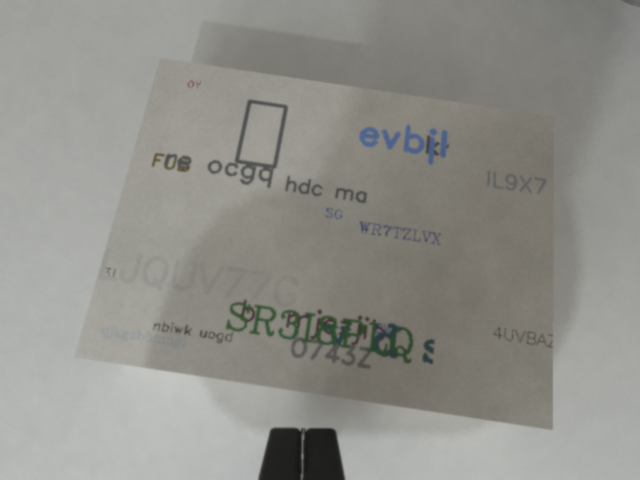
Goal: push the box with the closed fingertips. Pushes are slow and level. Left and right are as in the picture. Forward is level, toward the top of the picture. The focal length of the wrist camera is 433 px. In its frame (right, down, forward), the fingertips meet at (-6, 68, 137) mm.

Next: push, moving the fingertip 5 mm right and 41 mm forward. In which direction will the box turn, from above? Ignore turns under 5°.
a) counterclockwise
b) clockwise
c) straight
c
